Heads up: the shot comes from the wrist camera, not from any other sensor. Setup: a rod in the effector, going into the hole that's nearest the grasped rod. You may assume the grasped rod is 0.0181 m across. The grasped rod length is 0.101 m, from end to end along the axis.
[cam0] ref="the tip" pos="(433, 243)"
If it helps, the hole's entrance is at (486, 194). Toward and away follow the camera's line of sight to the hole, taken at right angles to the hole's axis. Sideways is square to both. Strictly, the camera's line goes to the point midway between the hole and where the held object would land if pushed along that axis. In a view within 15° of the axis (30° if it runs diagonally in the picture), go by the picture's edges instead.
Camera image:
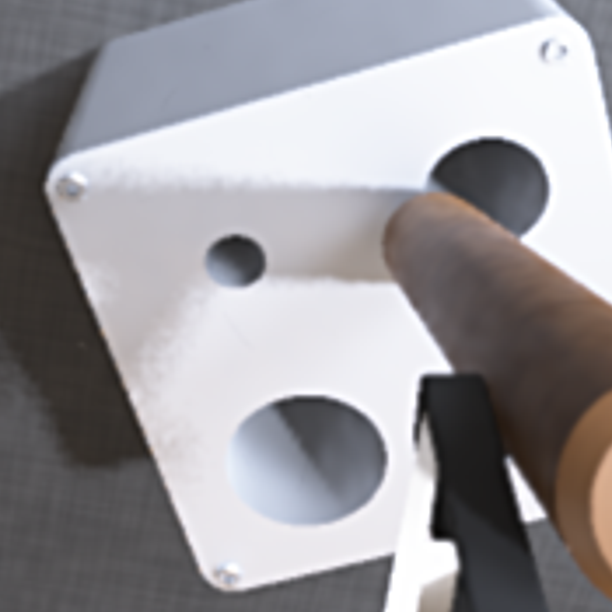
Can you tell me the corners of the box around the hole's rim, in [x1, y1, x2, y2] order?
[423, 136, 550, 249]

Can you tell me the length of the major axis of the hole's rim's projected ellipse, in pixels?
129 px

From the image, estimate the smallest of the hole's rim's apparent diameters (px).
112 px

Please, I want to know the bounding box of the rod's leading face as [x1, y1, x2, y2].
[392, 202, 473, 284]

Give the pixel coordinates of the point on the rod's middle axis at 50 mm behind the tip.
(508, 321)

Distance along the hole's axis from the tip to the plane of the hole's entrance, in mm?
5 mm

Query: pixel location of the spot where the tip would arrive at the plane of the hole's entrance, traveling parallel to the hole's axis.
(427, 228)

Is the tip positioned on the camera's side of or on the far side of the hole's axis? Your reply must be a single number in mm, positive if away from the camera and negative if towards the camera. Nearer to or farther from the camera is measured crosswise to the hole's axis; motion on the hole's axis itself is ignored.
2

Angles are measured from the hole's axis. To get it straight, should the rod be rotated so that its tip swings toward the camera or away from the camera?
Toward the camera

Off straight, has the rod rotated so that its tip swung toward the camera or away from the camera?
Away from the camera
